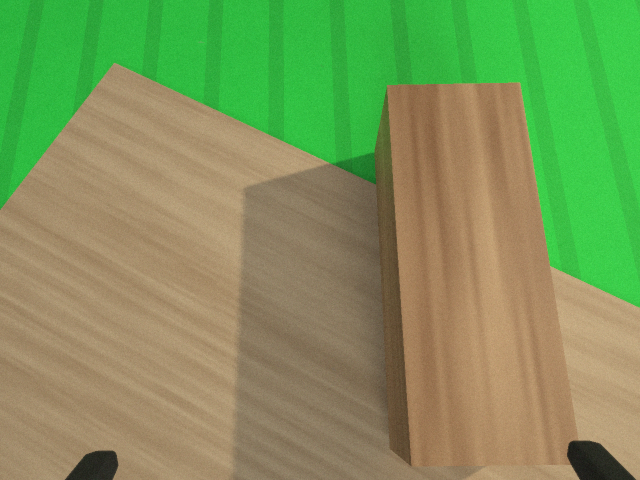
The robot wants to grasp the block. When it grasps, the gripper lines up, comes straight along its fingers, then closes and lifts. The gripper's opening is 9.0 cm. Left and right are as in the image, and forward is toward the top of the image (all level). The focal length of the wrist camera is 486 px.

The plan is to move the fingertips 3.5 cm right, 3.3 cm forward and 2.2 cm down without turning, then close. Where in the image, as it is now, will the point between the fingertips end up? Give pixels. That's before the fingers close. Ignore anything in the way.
(472, 307)

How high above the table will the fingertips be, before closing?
4.9 cm

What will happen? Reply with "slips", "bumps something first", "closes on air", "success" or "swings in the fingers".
closes on air

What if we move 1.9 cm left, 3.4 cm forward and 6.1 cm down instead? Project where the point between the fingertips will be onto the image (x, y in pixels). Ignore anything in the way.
(278, 327)
